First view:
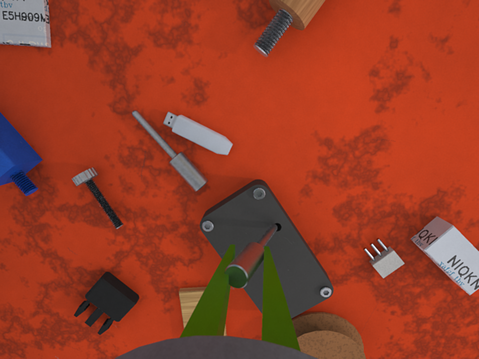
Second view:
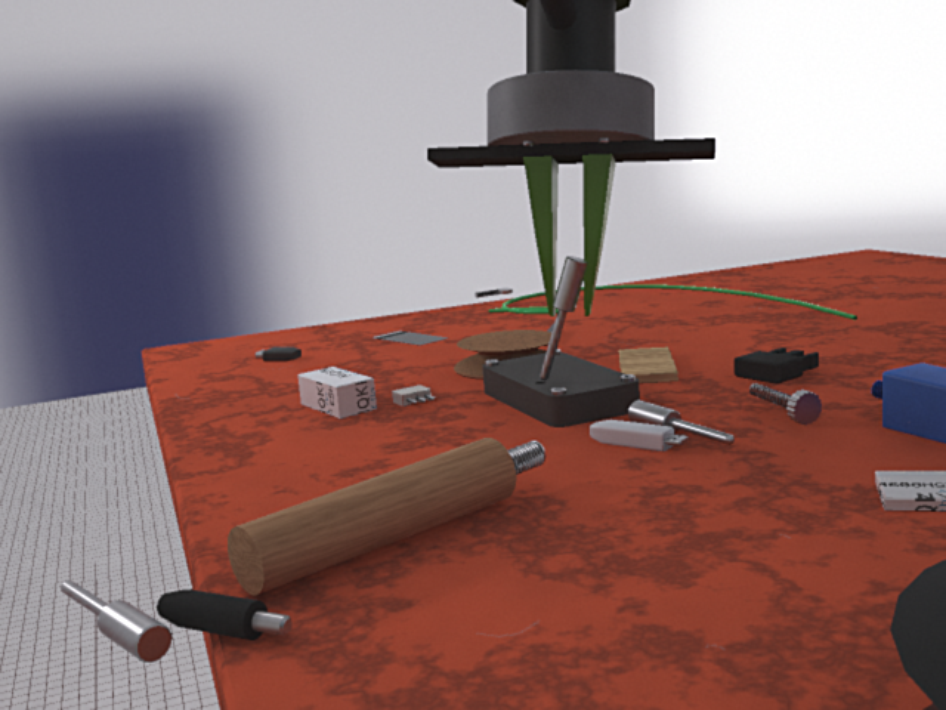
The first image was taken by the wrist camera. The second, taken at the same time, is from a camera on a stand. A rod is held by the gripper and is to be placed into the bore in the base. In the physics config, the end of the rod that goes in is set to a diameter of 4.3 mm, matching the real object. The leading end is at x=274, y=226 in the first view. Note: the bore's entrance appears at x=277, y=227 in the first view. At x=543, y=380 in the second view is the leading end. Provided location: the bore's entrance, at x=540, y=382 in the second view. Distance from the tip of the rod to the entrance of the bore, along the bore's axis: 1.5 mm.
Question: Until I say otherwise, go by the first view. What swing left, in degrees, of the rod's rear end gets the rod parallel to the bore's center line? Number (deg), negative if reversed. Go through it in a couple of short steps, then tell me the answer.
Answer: Leading end at x=274, y=226
50 mm back along its center line: x=244, y=265
If it were straight, that would be at x=282, y=269
The difference has a component of 37.1 px left
At about 2.31 px/mm, that's 37.1 / 2.31 = 16.1 mm
Its rear end leans asin(16.1 / 50) = 19° that way, so its leading end points right
Answer: -19
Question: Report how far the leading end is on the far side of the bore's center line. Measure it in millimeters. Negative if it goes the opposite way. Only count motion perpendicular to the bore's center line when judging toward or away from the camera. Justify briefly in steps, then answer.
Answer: The first view: leading end at x=274, y=226, bore at x=277, y=227
The second view: leading end at x=543, y=380, bore at x=540, y=382
Let g be the gap along the axis, d the offset away from the first view's camera, and s the offset to the right in the first view
s ≈ -1.2 mm
In the first view it looks -0.7 mm out along the axis: 0.37 g + 0.93 d + 0.01 s = -0.7
In the second view it looks 1.1 mm out along the axis: 0.97 g + 0.24 d - 0.01 s = 1.1
Solving: g = 1.4 mm, d = -1.3 mm
Answer: -1.3
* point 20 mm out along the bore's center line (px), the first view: x=279, y=241
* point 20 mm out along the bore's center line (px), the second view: x=537, y=341
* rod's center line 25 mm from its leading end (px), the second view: x=557, y=330
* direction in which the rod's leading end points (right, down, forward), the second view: [-0.25, 0.94, 0.25]
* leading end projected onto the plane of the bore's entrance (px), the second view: x=543, y=383
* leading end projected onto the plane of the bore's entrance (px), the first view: x=274, y=225
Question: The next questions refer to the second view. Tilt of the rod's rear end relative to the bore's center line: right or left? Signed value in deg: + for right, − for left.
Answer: 19
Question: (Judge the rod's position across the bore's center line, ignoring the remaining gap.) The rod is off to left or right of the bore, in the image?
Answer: Right
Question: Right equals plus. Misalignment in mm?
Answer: 1.3 mm
